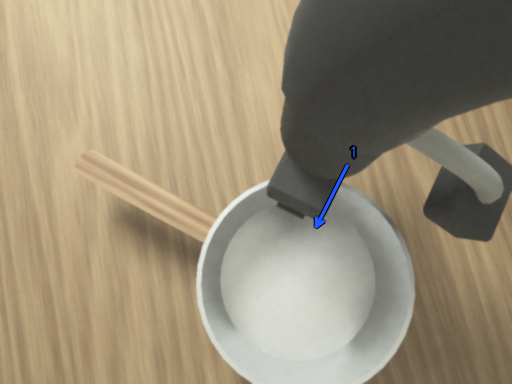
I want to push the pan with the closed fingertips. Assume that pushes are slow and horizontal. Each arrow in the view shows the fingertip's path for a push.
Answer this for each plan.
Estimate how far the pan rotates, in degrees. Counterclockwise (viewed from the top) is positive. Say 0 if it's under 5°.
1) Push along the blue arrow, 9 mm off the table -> 0
